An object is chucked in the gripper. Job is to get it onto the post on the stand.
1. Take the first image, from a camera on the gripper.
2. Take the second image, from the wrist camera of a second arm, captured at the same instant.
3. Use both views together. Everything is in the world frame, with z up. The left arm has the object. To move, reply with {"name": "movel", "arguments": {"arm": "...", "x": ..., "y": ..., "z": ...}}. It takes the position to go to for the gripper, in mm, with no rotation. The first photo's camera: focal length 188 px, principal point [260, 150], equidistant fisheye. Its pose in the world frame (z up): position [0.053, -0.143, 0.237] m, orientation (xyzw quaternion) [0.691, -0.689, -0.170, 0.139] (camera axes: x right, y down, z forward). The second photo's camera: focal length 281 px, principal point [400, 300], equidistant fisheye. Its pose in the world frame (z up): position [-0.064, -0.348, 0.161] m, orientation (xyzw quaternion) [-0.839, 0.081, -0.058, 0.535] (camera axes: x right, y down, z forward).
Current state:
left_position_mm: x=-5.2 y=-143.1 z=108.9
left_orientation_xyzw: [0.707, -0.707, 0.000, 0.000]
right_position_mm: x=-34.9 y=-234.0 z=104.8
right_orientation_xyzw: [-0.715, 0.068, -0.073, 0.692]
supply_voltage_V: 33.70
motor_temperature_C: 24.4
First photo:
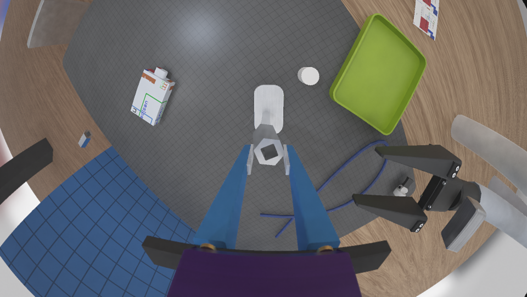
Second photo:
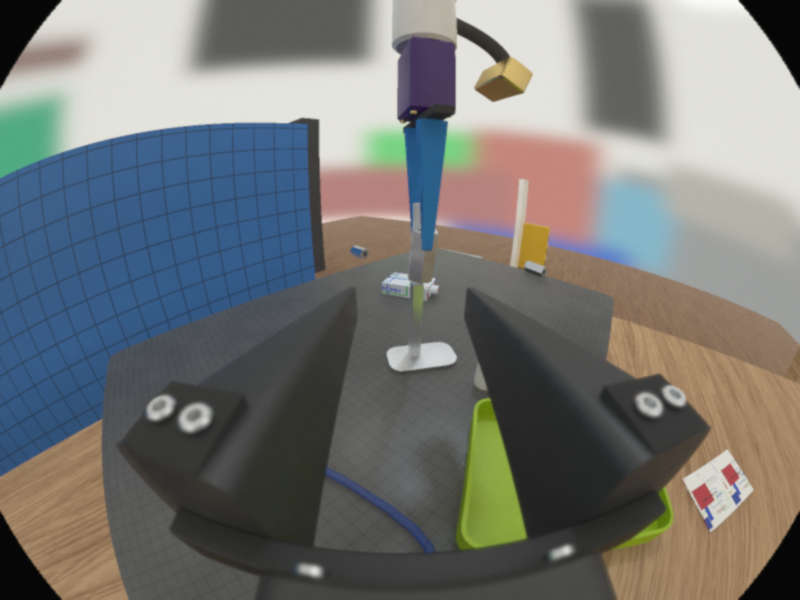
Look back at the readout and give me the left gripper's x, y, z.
x=-5.2 y=-143.1 z=108.9

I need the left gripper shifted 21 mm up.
{"name": "movel", "arguments": {"arm": "left", "x": -5.2, "y": -143.1, "z": 129.9}}
